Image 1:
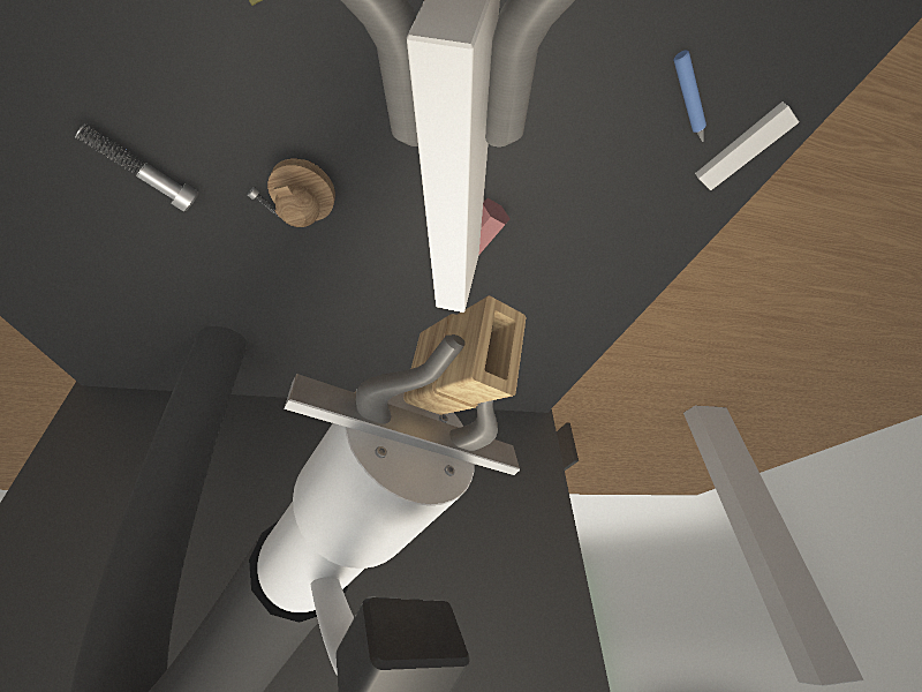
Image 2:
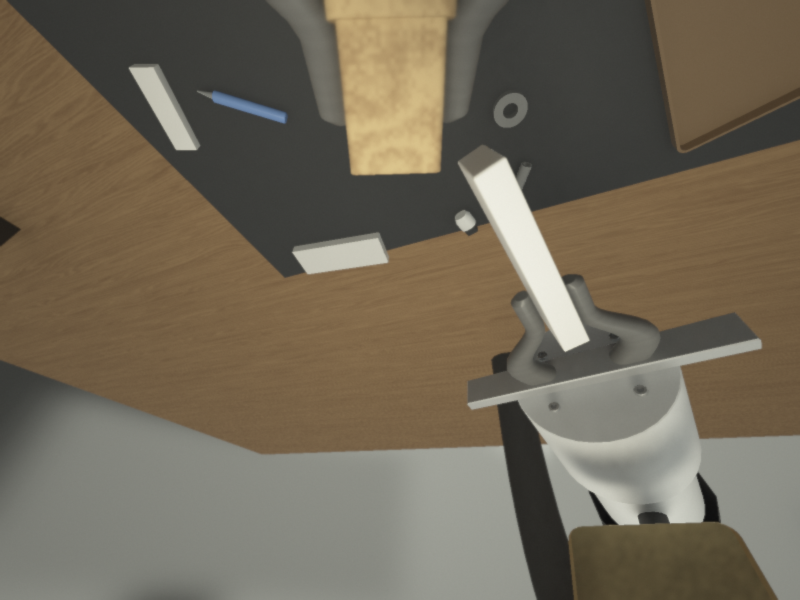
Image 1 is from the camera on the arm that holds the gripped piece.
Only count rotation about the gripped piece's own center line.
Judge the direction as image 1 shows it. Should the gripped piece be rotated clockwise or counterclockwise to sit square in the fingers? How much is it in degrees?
Counterclockwise, 13°
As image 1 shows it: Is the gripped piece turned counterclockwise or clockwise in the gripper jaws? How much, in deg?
Clockwise, 13°
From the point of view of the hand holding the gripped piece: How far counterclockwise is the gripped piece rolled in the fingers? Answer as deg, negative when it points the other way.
-13
